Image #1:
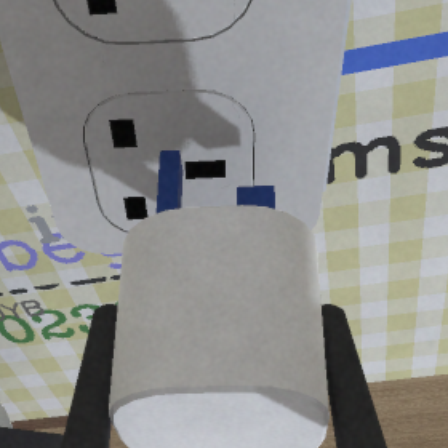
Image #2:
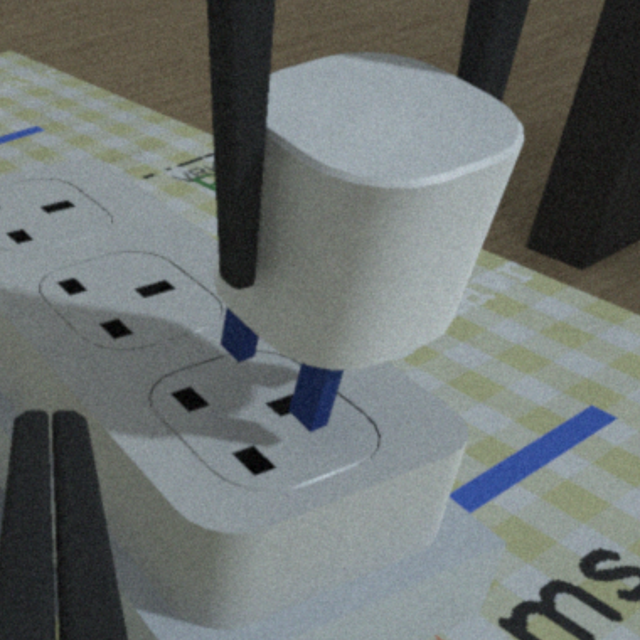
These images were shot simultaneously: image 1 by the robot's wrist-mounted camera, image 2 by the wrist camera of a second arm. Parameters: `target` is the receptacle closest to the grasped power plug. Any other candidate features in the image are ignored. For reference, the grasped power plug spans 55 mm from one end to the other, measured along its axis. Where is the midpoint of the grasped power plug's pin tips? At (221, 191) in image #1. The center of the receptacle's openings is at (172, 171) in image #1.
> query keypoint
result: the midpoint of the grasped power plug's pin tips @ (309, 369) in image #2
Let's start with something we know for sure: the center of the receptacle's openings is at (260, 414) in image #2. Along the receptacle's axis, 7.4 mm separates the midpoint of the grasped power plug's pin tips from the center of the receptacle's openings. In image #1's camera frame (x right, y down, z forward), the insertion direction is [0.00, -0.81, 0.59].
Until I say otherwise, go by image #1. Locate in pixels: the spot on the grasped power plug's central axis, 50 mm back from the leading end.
(219, 406)
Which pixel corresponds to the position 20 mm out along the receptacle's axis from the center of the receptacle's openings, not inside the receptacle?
(170, 236)
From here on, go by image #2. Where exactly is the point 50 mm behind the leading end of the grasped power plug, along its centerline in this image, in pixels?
(371, 139)
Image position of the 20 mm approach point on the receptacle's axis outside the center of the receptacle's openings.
(272, 330)
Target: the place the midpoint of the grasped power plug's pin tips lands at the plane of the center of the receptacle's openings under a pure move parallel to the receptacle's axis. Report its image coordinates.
(304, 398)
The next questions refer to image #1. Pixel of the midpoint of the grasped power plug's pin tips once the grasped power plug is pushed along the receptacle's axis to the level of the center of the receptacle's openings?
(220, 168)
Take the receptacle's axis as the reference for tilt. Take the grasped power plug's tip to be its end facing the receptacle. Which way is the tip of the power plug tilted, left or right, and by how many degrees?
Right, 1.8 degrees
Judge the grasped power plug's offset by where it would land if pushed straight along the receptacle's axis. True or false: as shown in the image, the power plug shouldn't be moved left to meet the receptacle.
False
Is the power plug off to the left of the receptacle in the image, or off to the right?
It's off to the right.
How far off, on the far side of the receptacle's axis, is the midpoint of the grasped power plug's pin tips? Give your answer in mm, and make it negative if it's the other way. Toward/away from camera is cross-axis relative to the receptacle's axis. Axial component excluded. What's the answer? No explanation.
-0.5
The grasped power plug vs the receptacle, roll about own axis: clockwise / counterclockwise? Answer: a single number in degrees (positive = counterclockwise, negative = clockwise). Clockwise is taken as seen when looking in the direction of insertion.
2.1
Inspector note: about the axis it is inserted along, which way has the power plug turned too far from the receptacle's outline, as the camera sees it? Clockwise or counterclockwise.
counterclockwise
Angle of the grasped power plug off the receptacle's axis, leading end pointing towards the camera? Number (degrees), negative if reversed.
7.5
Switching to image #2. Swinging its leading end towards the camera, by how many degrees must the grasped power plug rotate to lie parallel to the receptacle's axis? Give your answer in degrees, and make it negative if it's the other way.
6.9
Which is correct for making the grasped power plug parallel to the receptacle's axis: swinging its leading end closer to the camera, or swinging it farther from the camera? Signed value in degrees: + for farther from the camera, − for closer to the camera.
-6.9
